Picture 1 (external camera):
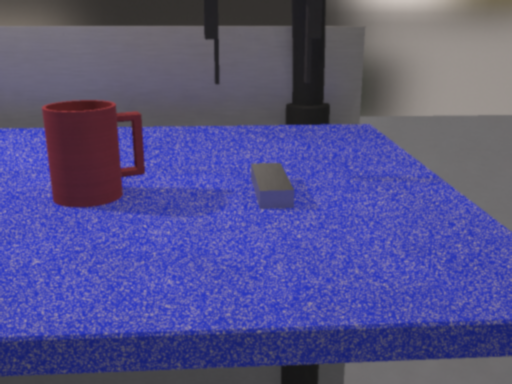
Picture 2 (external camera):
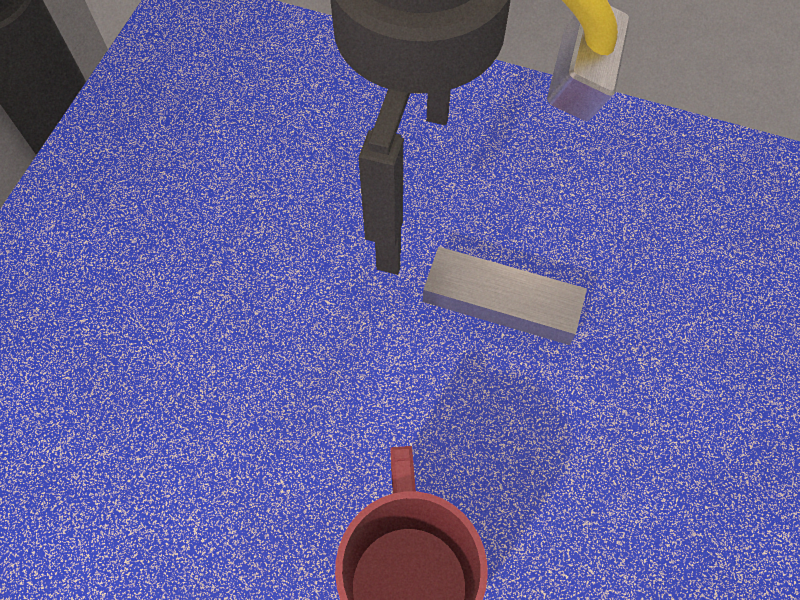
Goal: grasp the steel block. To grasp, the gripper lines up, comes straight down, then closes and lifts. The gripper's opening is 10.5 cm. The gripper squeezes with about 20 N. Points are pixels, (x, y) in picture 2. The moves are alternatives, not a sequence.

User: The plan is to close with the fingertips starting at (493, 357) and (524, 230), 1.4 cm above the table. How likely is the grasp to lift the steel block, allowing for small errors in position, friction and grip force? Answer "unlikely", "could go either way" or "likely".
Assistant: likely

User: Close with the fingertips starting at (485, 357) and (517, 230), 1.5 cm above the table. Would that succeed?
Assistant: Yes

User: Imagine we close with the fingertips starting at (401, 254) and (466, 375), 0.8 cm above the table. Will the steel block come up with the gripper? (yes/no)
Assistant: no

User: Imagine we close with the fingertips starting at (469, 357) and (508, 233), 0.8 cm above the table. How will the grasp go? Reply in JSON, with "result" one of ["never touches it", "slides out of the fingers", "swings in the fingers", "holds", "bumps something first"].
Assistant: {"result": "holds"}

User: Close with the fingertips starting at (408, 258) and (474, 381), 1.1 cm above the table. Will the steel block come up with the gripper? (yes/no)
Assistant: no

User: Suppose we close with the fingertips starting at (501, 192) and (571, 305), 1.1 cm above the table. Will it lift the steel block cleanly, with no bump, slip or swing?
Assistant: No.

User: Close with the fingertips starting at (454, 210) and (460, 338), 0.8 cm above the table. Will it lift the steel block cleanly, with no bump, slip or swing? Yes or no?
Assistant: No

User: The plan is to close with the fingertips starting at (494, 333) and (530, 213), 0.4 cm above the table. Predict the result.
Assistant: It's held firmly, and lifts cleanly.

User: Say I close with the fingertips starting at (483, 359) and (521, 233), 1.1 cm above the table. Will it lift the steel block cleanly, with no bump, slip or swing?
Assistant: Yes.
